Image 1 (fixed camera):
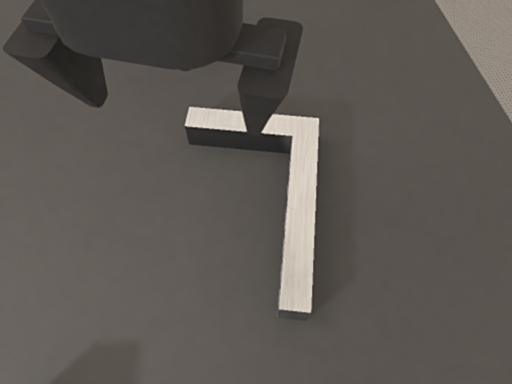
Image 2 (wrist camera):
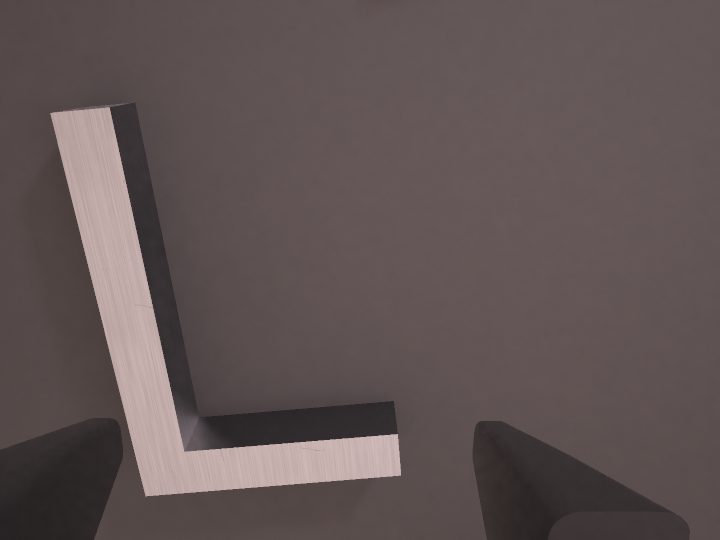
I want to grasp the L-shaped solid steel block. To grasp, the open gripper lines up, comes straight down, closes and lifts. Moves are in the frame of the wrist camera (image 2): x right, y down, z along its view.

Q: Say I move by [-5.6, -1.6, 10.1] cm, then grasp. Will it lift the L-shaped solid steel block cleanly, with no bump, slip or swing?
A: Yes.

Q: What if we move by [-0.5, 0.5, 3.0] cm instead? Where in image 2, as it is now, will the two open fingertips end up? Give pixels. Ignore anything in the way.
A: [147, 425] and [429, 427]

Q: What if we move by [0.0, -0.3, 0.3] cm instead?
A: [127, 421] and [470, 423]

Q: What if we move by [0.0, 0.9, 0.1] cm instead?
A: [124, 480] and [472, 482]
